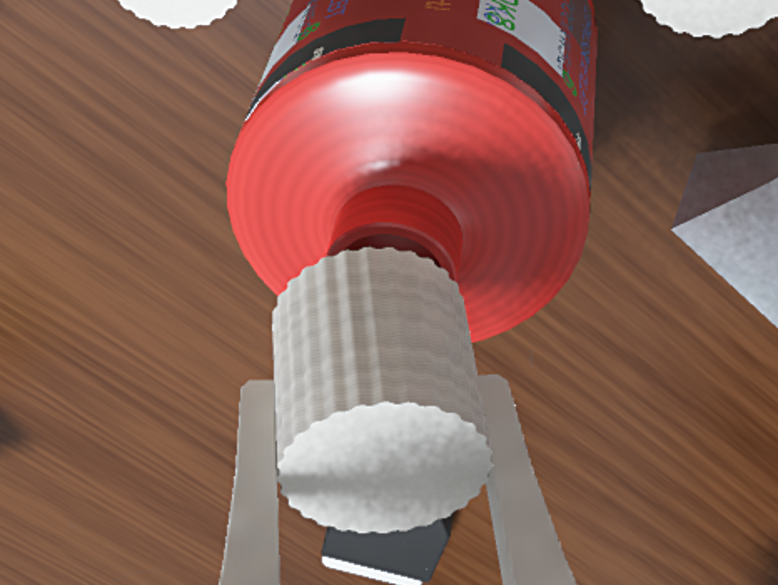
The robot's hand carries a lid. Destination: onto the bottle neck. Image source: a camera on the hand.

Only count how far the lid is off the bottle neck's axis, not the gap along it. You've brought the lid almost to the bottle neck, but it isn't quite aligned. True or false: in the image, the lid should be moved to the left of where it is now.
False
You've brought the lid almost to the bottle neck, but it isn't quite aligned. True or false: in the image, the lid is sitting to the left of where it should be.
True
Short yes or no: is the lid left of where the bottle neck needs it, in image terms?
Yes
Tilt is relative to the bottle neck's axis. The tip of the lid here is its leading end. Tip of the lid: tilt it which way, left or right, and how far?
13° to the right
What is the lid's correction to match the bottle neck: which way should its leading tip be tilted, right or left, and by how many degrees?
Right, 13 degrees
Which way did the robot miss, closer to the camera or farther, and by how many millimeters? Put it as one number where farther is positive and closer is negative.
-2.1 mm
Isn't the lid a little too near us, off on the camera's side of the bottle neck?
Yes
